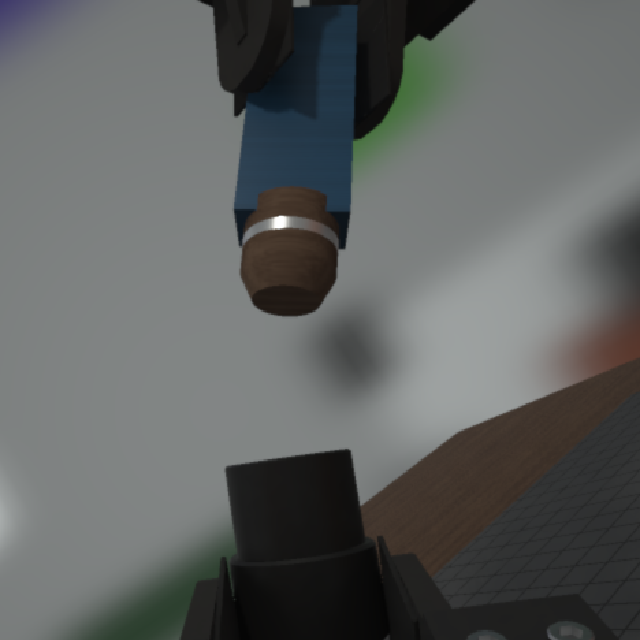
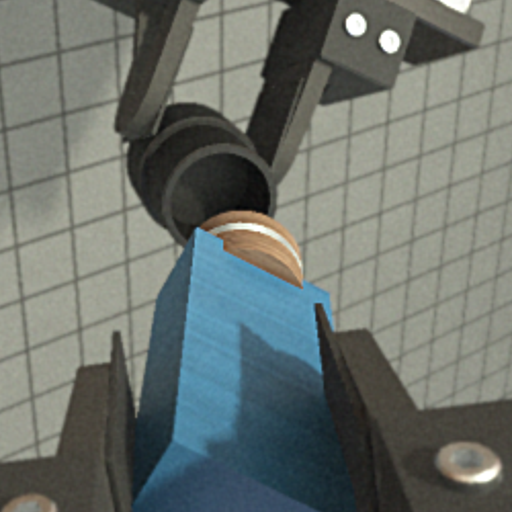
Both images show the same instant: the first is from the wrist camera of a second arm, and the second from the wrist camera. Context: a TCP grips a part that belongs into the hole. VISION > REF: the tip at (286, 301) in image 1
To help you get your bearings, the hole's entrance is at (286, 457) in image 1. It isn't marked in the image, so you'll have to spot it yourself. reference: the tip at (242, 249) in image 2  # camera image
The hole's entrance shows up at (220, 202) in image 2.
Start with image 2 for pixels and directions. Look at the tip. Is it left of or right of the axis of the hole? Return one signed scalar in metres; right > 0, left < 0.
-0.004
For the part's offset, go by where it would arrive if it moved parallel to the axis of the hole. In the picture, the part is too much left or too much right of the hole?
Too much left
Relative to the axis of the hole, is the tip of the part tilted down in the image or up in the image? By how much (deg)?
up, 5.5°
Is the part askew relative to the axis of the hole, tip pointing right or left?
right
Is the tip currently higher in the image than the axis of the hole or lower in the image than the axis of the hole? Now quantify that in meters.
higher, 0.001 m
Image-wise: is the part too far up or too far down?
Too far up
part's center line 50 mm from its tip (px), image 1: (304, 65)
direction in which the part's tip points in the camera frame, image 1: [-0.10, 0.96, -0.28]
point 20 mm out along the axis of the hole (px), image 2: (254, 241)
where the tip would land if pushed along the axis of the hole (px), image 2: (200, 196)
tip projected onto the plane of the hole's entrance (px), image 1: (310, 454)
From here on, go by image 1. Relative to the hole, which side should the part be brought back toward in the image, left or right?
Left
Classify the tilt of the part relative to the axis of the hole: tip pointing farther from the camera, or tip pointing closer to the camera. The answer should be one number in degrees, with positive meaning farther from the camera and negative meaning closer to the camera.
-12.4
